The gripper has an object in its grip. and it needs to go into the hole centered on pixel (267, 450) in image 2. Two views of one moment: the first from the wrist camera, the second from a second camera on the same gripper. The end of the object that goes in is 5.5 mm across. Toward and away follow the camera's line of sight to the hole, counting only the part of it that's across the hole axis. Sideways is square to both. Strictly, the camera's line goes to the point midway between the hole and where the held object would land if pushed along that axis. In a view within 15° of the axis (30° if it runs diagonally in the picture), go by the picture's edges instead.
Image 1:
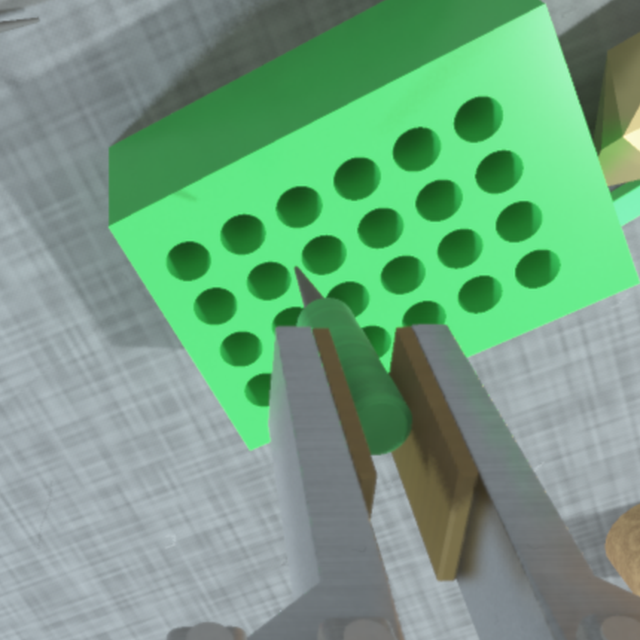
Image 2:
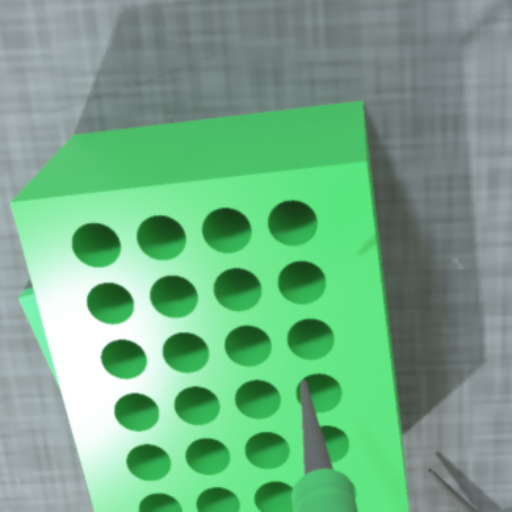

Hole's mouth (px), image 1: (439, 200)
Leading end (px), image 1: (296, 268)
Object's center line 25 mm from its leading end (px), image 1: (320, 315)
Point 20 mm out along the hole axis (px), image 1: (465, 243)
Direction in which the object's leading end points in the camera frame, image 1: [-0.02, -0.39, 0.92]
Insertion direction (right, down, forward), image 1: [-0.01, -0.53, 0.85]
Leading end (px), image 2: (303, 382)
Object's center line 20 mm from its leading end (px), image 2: (315, 454)
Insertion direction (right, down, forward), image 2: [0.00, -0.36, 0.93]
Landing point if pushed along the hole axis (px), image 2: (308, 320)
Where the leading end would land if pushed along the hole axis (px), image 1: (280, 216)

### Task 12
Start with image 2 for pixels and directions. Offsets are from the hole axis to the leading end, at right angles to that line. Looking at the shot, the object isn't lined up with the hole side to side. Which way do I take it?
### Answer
Left

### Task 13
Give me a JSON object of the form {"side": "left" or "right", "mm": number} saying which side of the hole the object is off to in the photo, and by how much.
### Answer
{"side": "right", "mm": 6}

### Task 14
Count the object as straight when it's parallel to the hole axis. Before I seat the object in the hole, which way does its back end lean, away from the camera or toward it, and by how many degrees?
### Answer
Away from the camera, by 3.1 degrees.

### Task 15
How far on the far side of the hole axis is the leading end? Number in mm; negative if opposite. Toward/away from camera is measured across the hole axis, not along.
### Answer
-34

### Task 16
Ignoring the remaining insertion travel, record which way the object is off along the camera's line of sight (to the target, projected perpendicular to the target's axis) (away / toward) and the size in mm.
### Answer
Toward, 34 mm

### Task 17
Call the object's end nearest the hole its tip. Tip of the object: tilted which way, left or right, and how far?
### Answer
8.8° to the left

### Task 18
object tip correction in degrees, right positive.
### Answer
8.8
